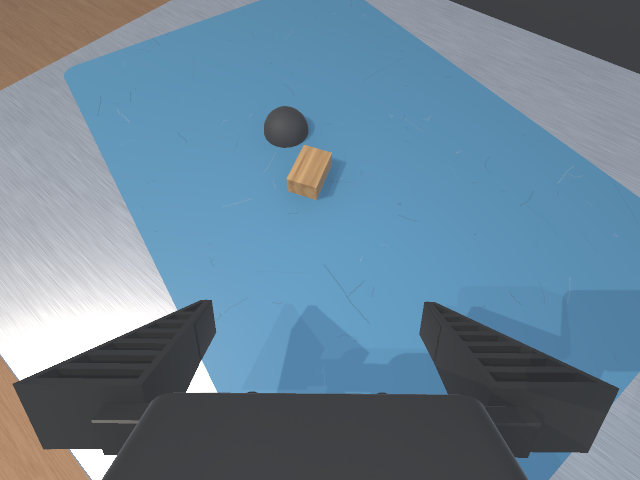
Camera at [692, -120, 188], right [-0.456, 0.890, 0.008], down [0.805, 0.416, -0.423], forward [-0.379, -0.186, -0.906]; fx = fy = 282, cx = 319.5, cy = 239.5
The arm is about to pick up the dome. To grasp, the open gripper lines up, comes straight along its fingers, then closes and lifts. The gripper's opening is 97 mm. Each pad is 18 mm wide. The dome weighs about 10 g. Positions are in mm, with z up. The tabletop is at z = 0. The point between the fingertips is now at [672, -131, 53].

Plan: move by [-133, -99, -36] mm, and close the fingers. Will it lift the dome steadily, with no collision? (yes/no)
no
